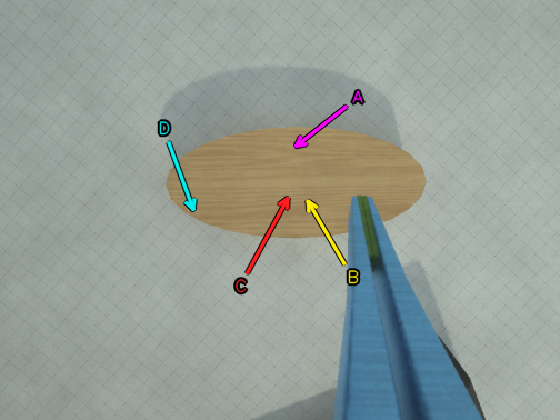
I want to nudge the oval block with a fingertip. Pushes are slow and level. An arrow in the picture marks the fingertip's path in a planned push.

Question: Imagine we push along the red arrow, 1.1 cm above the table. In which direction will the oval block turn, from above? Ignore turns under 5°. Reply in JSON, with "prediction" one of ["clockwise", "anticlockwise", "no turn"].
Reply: {"prediction": "no turn"}
